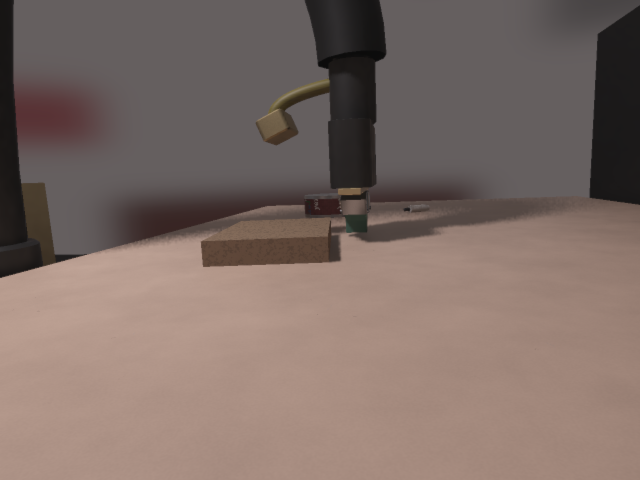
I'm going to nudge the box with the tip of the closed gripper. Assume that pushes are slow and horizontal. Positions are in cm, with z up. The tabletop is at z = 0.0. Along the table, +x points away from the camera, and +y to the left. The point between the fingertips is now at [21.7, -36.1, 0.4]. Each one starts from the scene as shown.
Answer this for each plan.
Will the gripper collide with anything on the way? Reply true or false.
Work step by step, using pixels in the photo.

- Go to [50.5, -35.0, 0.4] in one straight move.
Path of the gripper's tip: [356, 231] to [336, 210]
Height above the table: 0.4 cm to 0.4 cm
After 17.4 cm, a finger hits the can at [336, 195].
Answer: true

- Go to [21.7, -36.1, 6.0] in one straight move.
Path of the gripper's tip: [356, 231] to [355, 180]
Height above the table: 0.4 cm to 6.0 cm
Nothing is in the way.
Answer: false
